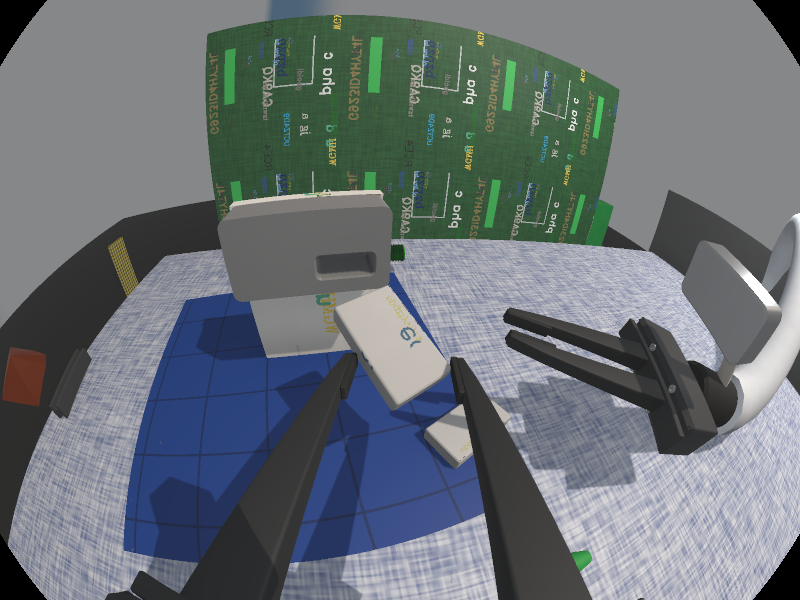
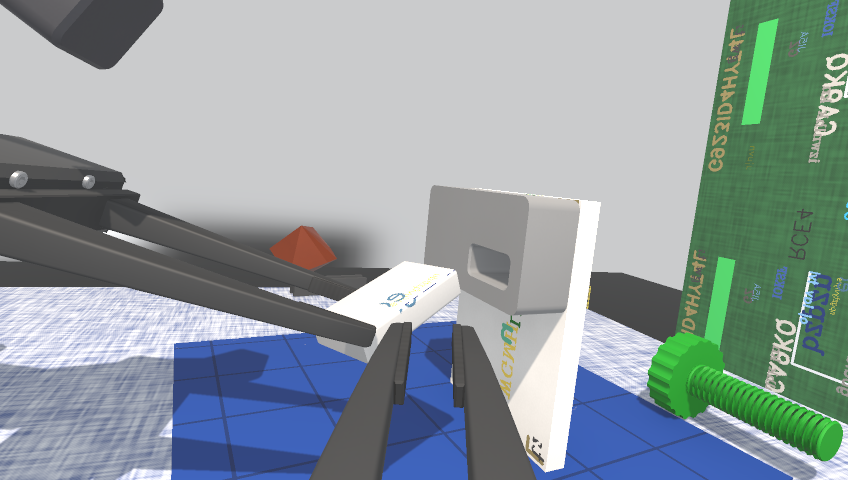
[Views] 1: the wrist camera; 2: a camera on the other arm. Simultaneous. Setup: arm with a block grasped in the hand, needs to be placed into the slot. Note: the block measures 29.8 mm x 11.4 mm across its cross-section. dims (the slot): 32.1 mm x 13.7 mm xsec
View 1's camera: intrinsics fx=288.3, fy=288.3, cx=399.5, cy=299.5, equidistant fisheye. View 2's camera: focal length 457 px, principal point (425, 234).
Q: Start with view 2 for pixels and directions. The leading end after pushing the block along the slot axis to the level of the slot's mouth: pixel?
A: (491, 276)

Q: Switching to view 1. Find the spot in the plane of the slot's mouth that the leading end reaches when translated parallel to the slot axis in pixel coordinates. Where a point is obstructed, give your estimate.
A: (353, 271)

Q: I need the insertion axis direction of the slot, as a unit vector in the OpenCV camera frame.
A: [-0.25, -0.56, 0.79]

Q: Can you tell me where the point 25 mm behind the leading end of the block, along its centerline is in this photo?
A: (390, 344)

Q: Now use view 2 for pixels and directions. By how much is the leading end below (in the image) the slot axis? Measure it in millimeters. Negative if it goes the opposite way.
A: 4.7

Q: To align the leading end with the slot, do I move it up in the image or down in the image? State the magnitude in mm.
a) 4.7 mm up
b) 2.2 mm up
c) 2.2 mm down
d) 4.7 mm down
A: a

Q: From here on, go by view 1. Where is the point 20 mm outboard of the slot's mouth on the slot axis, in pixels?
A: (349, 285)

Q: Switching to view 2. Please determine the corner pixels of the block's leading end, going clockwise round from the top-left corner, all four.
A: (405, 261), (456, 270), (460, 292), (410, 282)

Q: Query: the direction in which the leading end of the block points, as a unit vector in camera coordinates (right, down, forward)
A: [0.65, -0.38, 0.66]

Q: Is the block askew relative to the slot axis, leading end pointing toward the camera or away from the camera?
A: Away

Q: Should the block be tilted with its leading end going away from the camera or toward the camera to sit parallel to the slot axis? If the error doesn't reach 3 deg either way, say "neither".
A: Toward

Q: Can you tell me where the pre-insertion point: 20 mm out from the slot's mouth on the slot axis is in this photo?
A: (447, 265)

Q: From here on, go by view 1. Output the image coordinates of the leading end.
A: (361, 301)

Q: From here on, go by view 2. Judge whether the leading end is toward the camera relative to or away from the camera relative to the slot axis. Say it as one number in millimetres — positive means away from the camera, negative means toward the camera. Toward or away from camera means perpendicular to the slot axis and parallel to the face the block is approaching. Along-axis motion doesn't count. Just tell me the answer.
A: -3.4

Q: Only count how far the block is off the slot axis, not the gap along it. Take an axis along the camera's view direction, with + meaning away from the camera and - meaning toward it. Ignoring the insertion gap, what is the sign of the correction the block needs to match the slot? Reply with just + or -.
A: +

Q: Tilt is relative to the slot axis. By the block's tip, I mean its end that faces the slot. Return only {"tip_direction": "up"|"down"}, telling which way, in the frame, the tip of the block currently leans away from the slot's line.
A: {"tip_direction": "up"}

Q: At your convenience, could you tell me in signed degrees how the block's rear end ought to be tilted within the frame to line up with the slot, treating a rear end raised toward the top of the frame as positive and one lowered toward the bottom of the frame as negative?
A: +25.3°

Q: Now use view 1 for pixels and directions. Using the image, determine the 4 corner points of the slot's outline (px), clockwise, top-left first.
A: (315, 257), (374, 252), (374, 274), (317, 279)

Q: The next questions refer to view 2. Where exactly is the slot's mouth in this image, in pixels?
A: (487, 265)

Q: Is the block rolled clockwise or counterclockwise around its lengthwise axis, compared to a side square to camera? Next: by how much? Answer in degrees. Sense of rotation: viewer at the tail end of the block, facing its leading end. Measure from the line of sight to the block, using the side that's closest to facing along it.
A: Clockwise, 32.2 deg

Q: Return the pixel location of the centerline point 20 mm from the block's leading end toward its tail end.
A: (398, 299)

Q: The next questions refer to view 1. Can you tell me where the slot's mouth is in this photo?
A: (345, 266)

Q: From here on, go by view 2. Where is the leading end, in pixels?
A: (431, 276)
